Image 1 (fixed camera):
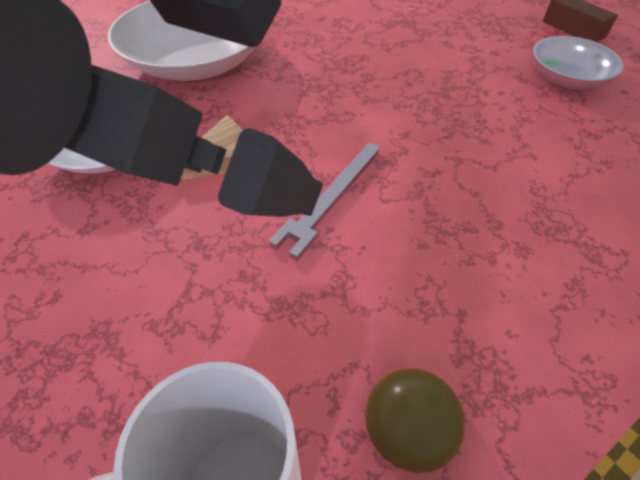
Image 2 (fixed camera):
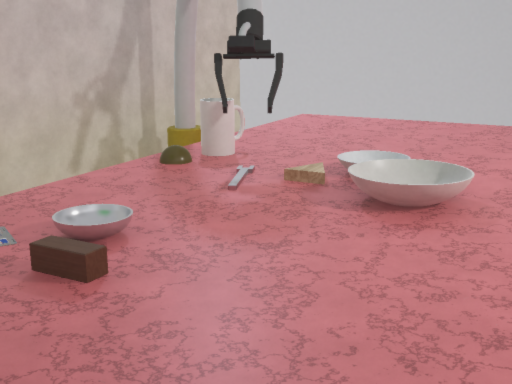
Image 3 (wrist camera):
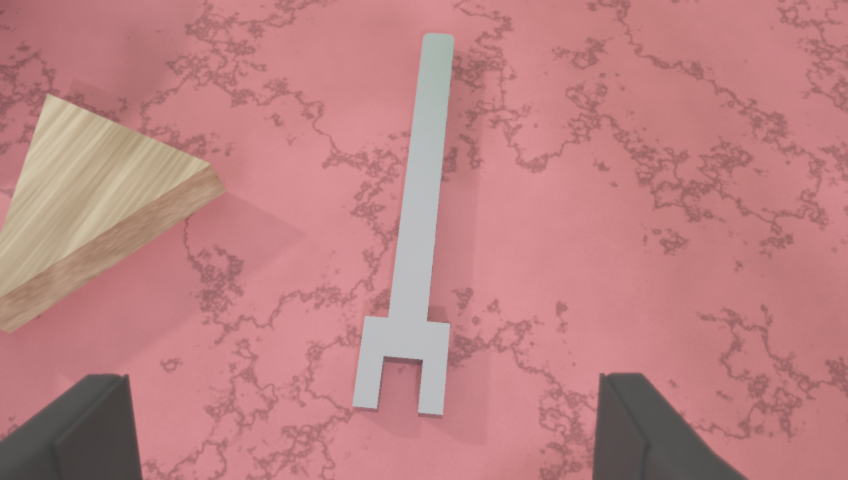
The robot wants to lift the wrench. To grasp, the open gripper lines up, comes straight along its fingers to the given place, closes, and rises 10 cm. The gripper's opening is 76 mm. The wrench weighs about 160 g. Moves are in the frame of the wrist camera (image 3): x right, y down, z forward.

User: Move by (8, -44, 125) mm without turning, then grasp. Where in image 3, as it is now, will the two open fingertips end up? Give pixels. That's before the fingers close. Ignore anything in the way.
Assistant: (314, 207) and (522, 207)

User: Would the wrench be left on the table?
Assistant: Yes
